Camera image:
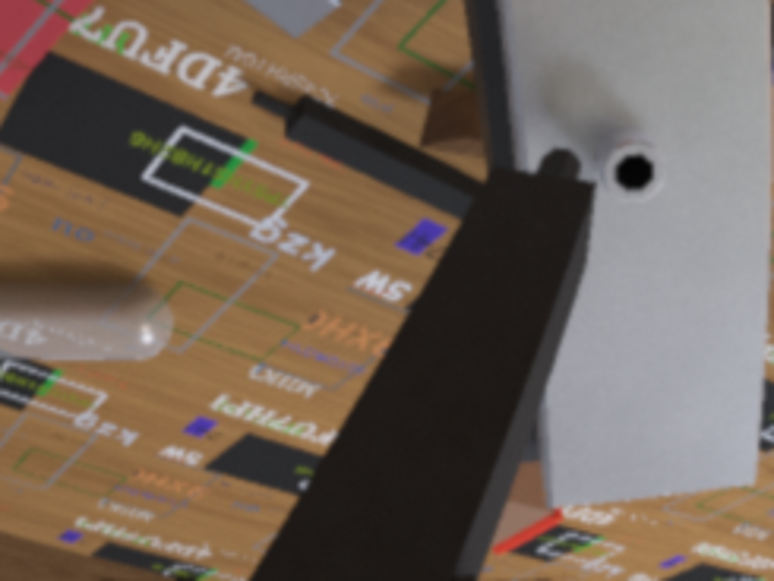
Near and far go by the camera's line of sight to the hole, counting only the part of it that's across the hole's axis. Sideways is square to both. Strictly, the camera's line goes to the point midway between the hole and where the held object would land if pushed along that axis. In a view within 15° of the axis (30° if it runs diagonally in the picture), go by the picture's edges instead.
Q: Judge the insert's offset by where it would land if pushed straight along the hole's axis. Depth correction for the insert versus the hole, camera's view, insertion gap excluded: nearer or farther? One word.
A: farther

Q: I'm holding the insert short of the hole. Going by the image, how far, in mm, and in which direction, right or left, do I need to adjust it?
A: 7.4 mm, right

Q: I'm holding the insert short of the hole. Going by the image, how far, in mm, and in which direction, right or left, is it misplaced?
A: 7.4 mm, left

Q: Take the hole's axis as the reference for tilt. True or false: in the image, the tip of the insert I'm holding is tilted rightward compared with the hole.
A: True

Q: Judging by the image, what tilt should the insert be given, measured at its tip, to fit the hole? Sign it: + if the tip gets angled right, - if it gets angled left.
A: -16°
